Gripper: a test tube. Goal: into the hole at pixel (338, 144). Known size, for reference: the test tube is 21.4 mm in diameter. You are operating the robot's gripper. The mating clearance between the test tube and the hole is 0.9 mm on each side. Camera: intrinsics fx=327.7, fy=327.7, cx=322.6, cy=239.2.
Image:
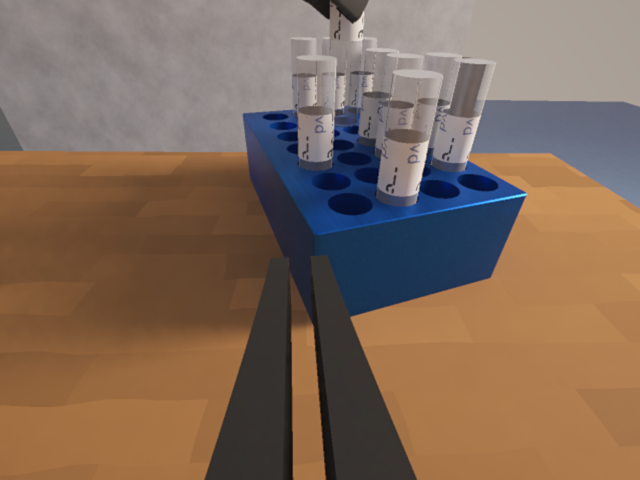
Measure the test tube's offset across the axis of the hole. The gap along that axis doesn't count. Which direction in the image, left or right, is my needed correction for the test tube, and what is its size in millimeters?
Left, 2.0 mm
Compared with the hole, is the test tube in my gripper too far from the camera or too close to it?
It's too far from the camera.
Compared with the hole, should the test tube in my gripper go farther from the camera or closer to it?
It should go closer to the camera.
